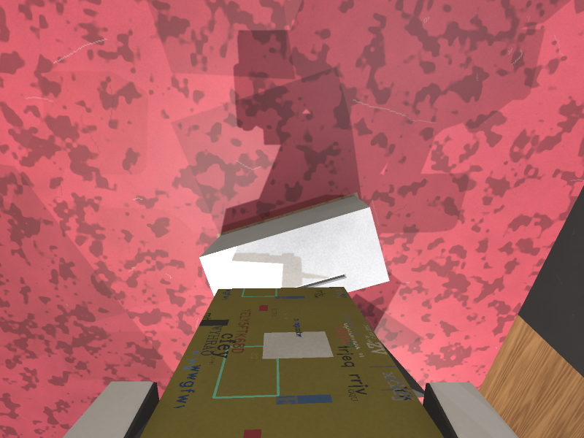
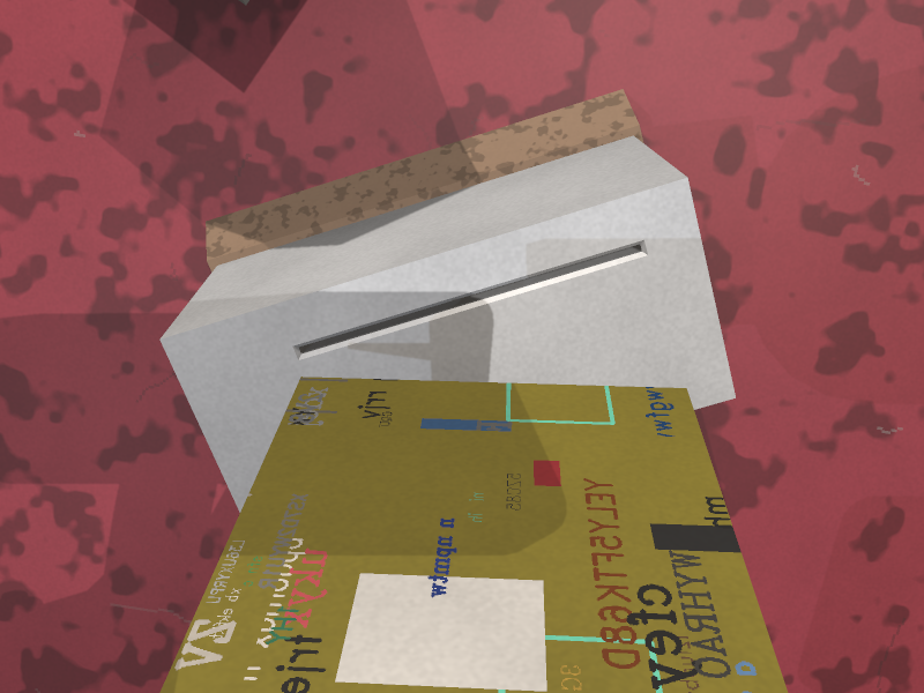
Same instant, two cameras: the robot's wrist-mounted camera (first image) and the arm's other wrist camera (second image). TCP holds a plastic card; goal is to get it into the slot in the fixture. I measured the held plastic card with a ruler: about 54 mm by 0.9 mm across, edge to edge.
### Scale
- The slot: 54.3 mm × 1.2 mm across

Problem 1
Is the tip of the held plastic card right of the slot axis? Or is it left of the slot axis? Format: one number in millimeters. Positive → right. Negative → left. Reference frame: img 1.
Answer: -3.7
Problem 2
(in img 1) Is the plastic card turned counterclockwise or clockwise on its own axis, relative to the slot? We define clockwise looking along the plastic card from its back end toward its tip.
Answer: Clockwise
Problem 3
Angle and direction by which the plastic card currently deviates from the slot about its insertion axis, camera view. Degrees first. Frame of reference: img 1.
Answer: 17° clockwise
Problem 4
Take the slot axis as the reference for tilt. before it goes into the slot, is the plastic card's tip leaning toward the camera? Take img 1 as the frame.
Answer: no
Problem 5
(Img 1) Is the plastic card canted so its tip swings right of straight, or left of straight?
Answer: Left
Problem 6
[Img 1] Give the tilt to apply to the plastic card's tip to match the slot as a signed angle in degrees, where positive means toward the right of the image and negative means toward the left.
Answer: +4°
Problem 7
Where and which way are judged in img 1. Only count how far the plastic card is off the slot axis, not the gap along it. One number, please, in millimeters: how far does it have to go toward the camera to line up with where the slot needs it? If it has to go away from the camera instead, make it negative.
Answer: -7.2 mm
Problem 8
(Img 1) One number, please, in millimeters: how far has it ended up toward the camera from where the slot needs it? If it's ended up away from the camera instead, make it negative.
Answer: +7.2 mm
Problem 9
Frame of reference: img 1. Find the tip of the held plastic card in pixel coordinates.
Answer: [281, 288]
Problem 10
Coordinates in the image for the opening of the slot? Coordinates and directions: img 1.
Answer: [289, 291]
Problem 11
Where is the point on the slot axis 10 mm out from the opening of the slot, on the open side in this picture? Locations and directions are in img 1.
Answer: [289, 300]
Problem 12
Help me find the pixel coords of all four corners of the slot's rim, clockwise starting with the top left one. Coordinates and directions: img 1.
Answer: [238, 304], [342, 275], [342, 277], [238, 306]
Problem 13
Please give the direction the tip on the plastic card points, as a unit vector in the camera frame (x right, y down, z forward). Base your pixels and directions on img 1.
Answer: [-0.05, -0.12, 0.99]
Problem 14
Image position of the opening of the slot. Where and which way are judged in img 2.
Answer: [467, 301]
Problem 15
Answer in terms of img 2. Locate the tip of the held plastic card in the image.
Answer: [491, 384]
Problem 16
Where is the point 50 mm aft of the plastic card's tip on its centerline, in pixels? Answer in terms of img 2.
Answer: [477, 646]
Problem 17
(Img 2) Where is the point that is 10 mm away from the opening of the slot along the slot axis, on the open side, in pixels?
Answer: [470, 323]
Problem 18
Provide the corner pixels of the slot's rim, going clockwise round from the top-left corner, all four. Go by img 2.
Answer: [304, 346], [633, 247], [635, 254], [307, 353]
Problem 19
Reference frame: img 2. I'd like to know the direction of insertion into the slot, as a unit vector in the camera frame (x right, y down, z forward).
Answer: [-0.03, -0.37, 0.93]
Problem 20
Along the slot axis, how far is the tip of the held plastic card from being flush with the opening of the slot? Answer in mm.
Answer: 14.1 mm
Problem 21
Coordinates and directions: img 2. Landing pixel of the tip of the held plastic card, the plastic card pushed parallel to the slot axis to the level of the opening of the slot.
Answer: [486, 347]
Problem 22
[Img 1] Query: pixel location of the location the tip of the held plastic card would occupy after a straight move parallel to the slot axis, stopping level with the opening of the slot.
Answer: [283, 276]
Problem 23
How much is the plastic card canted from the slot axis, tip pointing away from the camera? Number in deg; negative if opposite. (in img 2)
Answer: -4
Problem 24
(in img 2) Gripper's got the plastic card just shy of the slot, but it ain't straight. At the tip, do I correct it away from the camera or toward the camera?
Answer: Away
